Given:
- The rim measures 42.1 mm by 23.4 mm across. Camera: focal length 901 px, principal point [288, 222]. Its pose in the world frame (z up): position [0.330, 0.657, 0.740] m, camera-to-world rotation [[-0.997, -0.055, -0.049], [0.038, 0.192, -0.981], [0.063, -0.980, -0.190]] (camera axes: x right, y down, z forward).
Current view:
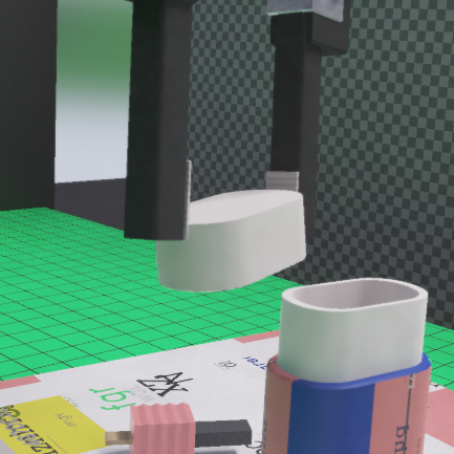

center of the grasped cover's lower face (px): [234, 268]

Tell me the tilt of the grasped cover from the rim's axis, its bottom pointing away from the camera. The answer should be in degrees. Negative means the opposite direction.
1

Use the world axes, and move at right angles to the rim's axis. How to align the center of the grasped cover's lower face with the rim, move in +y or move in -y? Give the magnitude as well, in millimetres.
2 mm +y

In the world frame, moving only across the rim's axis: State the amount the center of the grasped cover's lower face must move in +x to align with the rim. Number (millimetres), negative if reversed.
-32

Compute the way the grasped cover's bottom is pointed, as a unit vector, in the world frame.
[-0.12, -0.01, -0.99]

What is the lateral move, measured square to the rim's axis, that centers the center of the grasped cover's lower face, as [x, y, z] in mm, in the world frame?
[-32.2, 1.8, 0.0]

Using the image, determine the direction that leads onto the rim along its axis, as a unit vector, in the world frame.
[0.00, 0.00, -1.00]

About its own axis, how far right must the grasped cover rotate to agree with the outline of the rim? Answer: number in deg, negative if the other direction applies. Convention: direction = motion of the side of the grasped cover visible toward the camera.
-20

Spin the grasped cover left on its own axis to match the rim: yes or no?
yes

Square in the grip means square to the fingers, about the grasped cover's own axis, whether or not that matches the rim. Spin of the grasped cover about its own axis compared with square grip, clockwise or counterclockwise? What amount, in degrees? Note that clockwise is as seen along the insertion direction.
0°
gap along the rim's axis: 5 mm
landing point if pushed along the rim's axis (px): [234, 285]
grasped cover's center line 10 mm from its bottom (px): [232, 230]
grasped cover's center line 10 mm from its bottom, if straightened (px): [236, 230]
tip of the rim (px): [356, 293]
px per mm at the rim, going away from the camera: 1.0
